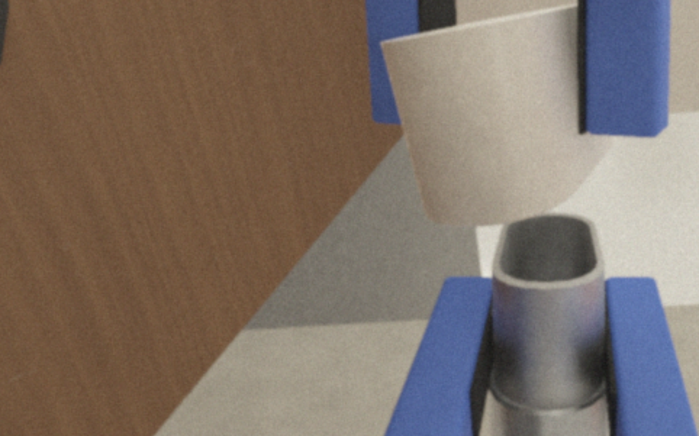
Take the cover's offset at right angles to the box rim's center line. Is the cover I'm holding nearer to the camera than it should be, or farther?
It's nearer than it should be.

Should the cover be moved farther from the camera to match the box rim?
Yes

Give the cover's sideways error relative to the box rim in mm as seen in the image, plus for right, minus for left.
-3.7 mm

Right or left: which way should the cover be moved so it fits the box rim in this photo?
right

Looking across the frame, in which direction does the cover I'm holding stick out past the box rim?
To the left.

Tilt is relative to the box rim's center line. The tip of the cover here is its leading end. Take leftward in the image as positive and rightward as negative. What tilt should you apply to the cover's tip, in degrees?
10°

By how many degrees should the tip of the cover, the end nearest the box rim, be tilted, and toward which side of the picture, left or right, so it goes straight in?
10° to the left

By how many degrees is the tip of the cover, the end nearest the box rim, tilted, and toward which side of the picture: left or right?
10° to the right

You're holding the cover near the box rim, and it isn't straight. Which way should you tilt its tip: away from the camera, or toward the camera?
toward
